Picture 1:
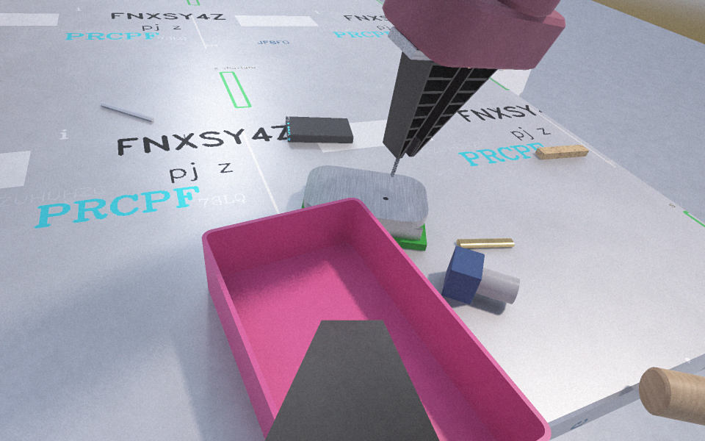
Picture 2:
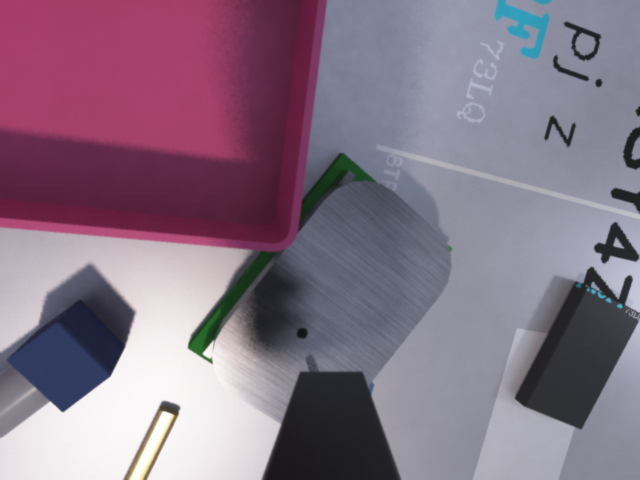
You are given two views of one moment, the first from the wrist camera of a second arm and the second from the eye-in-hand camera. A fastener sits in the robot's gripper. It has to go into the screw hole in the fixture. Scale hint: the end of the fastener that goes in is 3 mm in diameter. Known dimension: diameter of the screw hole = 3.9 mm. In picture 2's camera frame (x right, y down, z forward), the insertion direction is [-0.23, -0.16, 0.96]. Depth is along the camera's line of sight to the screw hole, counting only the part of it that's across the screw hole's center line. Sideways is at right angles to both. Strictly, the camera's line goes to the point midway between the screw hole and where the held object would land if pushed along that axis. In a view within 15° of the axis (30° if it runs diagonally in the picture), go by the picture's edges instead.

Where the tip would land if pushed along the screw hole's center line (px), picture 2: (299, 334)
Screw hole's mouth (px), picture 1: (385, 198)
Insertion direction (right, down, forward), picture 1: [-0.12, 0.76, 0.64]
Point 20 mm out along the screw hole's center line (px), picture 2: (313, 357)
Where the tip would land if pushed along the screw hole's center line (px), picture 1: (386, 199)
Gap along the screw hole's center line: 20.1 mm
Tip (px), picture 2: (309, 357)
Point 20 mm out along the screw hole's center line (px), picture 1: (390, 175)
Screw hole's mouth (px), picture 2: (302, 333)
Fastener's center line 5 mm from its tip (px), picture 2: (312, 367)
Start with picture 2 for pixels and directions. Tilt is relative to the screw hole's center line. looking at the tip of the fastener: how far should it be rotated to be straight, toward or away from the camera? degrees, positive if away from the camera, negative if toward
+9.0°
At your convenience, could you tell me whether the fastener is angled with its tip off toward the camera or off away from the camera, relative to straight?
Toward
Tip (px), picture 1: (391, 176)
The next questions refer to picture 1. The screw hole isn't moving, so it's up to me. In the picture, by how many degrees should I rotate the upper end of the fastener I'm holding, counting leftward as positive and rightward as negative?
6.1°
